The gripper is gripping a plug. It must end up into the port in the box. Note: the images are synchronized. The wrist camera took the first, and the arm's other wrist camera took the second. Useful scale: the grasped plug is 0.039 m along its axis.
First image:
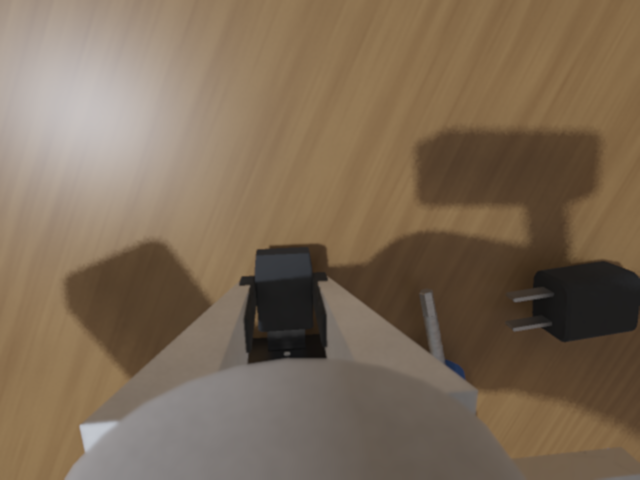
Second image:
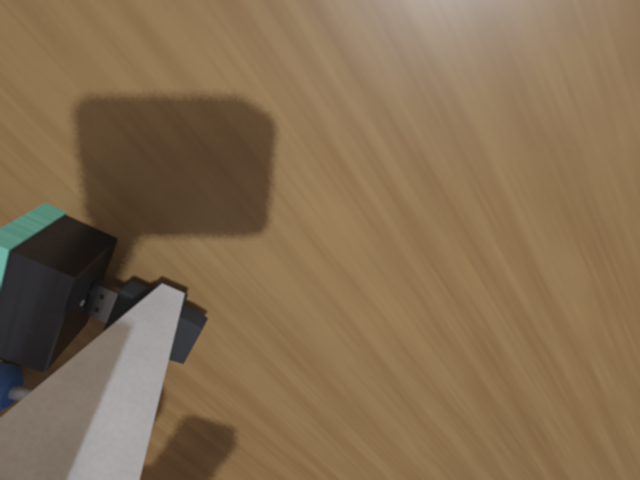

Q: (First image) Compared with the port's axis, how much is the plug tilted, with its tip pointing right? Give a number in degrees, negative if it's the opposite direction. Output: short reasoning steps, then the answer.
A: Tip at (286, 346)
30 mm back along its center line: (283, 274)
If it were straight, that would be at (283, 272)
The difference has a component of 0.1 px right
At about 2.77 px/mm, that's 0.1 / 2.77 = 0.0 mm
Its tail end leans asin(0.0 / 30) = 0° that way
=> 0

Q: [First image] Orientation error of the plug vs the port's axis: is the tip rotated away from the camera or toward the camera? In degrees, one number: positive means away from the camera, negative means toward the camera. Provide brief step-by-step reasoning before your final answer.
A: If it were straight, the plug would be seen about 61° from end-on
It's seen about 58° from end-on
Its tail end leans 61 - 58 = 3° toward the camera, so its tip points away from the camera
=> +3

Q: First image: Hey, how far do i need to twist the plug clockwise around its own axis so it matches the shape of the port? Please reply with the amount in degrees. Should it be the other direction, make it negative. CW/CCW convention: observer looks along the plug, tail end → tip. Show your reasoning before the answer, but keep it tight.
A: Across its tip, its midline runs from (268, 347) to (304, 345)
Matched to the port, that would run from (268, 347) to (304, 345)
So it's rolled about 0°
=> 0
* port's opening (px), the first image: (286, 346)
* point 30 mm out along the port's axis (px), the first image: (283, 273)
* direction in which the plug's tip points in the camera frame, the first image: [0.01, 0.95, 0.30]
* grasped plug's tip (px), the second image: (90, 294)
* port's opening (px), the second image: (90, 293)
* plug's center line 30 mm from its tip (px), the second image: (173, 331)
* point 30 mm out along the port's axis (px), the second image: (174, 328)
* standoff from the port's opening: 0.3 mm
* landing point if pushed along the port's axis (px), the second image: (90, 293)
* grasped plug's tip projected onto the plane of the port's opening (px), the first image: (286, 347)

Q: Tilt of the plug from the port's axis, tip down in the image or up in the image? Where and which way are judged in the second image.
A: up

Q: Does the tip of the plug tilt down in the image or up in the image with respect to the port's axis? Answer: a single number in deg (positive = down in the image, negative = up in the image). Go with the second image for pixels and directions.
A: -2
